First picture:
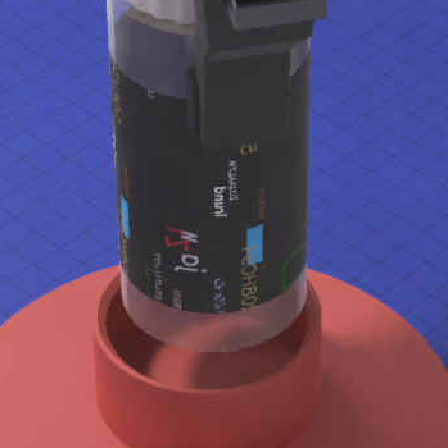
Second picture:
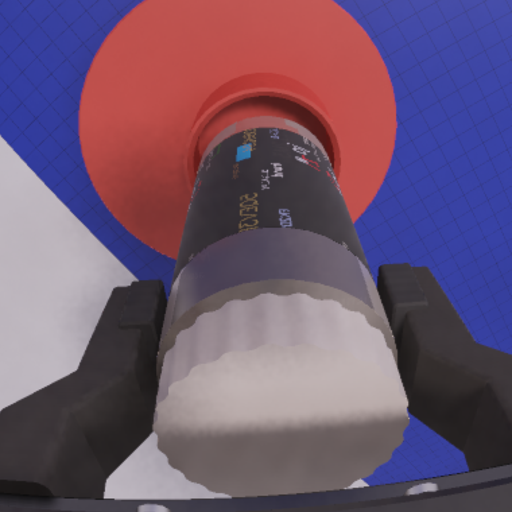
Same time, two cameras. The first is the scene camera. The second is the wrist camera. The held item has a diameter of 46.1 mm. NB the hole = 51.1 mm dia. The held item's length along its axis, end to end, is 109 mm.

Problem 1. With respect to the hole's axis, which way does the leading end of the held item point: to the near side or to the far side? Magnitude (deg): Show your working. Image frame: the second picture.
If it were straight, the held item would be seen about 23° from end-on
It's seen about 23° from end-on
Its rear end leans 23 - 23 = 0°
So: 0°
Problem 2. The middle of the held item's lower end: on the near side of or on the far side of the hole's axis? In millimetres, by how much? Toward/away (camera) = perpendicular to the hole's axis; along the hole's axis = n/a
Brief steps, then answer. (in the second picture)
The second picture: leading end at (264, 177), hole at (264, 166)
The first picture: leading end at (214, 294), hole at (206, 313)
Let g be the gap along the axis, d the offset away from the second picture's camera, and s the offset to the right in the second picture
s ≈ 0.0 mm
In the second picture it looks 4.0 mm out along the axis: 0.38 g + 0.93 d = 4.0
In the first picture it looks 4.6 mm out along the axis: 0.74 g + 0.14 d + 0.65 s = 4.6
Solving: g = 5.9 mm, d = 1.9 mm
So: 1.9 mm to the far side
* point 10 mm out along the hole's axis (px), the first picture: (206, 283)
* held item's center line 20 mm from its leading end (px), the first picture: (213, 233)
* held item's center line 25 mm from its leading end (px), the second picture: (266, 210)
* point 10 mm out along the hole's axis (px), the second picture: (264, 177)
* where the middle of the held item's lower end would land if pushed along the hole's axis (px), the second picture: (264, 171)
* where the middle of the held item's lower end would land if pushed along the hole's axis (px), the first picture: (214, 312)
